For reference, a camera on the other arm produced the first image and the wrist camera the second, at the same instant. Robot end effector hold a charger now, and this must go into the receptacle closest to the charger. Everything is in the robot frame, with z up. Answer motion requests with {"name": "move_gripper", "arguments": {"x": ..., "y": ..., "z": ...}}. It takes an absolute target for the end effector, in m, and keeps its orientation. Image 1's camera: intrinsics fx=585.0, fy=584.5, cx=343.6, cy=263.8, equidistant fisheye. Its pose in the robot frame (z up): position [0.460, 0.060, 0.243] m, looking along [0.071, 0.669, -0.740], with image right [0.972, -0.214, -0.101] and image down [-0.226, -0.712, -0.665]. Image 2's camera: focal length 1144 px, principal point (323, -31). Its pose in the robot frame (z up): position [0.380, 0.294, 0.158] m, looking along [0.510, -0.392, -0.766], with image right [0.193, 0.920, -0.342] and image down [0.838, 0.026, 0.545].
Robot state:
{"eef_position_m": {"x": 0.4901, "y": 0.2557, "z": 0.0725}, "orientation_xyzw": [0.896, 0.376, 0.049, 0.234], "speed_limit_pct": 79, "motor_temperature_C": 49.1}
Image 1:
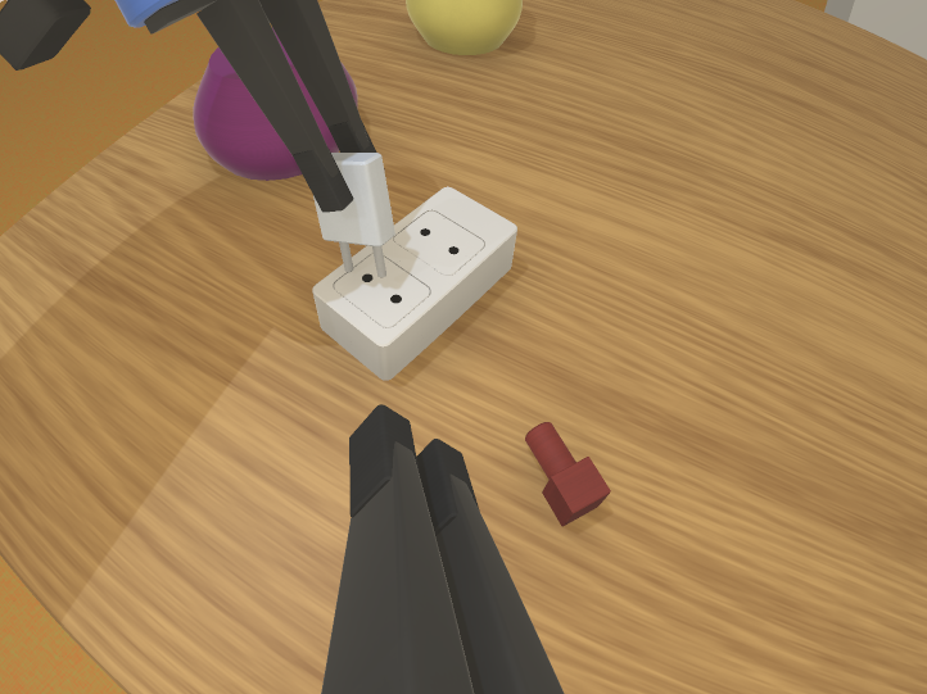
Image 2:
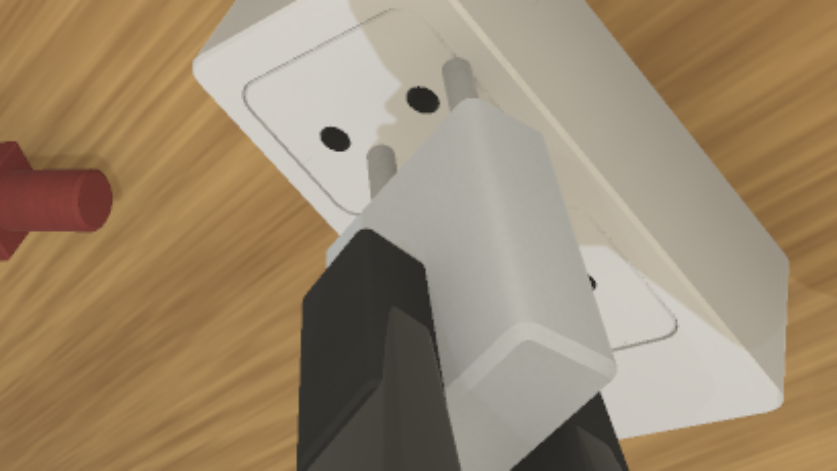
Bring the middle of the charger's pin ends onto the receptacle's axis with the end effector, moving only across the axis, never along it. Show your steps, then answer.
Now at {"x": 0.4901, "y": 0.2557, "z": 0.0725}
Move by {"x": 0.0054, "y": -0.0084, "z": 0.0000}
x: 0.4901 + 0.0054 = 0.4955
y: 0.2557 - 0.0084 = 0.2473
z: 0.0725 + 0.0000 = 0.0725
Answer: {"name": "move_gripper", "arguments": {"x": 0.4955, "y": 0.2473, "z": 0.0725}}

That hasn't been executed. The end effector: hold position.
{"name": "move_gripper", "arguments": {"x": 0.4901, "y": 0.2557, "z": 0.0725}}
